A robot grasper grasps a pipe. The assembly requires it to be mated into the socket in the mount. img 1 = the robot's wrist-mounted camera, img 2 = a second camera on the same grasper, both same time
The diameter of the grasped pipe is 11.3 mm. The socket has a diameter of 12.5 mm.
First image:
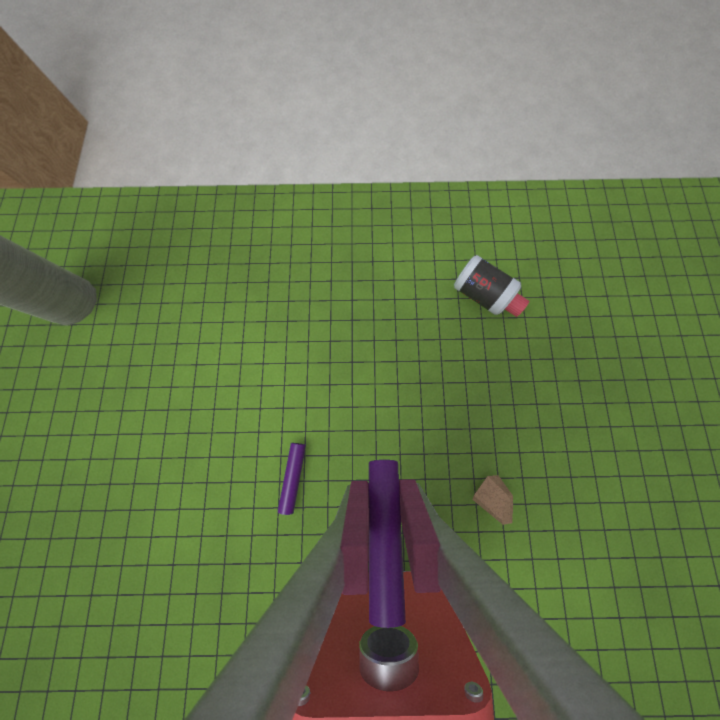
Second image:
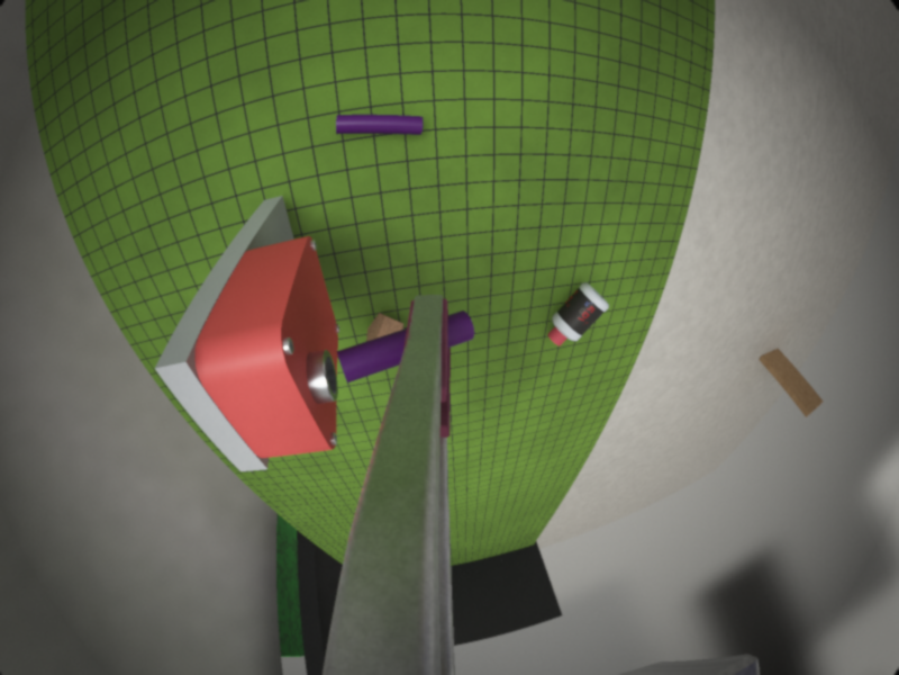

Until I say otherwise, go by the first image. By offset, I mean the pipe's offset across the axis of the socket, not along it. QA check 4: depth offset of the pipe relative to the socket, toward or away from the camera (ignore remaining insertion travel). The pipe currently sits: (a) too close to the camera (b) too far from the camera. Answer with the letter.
b
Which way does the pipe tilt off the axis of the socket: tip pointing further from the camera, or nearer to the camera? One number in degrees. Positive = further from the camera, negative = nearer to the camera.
-14
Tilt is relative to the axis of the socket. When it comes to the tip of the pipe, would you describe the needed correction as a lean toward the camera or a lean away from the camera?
Away
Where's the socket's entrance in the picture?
(388, 641)
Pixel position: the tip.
(387, 621)
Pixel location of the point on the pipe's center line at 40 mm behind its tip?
(383, 482)
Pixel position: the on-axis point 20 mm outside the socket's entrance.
(386, 565)
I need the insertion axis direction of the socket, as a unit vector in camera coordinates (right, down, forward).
[0.02, 0.98, -0.22]
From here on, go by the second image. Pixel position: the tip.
(341, 367)
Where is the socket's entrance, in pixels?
(331, 375)
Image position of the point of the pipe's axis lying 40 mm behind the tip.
(449, 331)
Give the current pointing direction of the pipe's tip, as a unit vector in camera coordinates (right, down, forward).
[-0.90, 0.31, -0.30]
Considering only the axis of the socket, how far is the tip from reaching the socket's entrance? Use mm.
4 mm
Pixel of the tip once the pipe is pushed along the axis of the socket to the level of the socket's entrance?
(331, 369)
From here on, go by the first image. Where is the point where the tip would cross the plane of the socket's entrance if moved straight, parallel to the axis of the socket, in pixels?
(387, 634)
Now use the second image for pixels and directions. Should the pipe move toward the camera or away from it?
toward
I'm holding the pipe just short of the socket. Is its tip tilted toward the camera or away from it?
Toward the camera.
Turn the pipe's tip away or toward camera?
away
